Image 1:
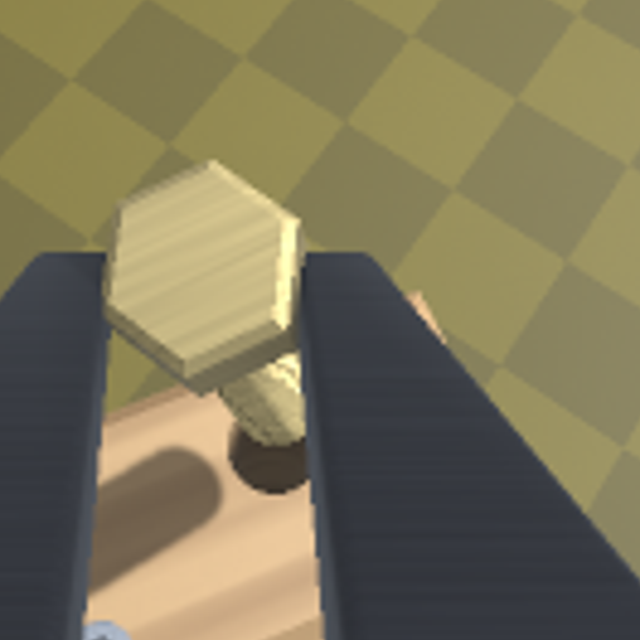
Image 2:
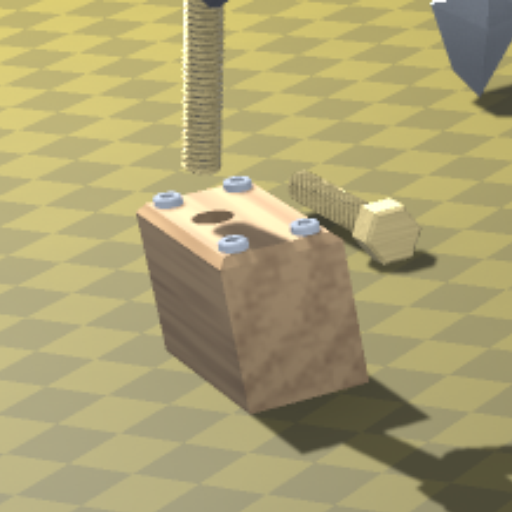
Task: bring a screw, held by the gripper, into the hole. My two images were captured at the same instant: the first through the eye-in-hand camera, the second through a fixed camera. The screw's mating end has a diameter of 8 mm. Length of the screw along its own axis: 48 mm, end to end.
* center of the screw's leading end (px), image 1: (277, 399)

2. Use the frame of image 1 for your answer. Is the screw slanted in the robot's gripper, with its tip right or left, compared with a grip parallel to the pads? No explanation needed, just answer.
right

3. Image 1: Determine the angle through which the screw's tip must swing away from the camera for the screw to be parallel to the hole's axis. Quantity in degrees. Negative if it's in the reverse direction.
-13

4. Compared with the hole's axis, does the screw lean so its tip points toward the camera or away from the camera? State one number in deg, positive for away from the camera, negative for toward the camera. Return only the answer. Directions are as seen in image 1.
13
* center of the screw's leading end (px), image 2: (201, 167)
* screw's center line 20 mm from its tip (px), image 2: (203, 75)
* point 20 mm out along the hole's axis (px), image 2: (193, 122)
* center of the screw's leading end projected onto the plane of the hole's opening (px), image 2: (212, 217)
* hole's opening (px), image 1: (273, 446)
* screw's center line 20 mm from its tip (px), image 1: (249, 352)
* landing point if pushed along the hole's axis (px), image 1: (274, 445)
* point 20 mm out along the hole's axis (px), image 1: (280, 356)
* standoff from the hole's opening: 11 mm
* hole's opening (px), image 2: (212, 217)

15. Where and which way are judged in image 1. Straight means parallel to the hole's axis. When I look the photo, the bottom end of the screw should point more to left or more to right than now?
left

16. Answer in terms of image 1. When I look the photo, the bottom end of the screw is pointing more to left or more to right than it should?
right
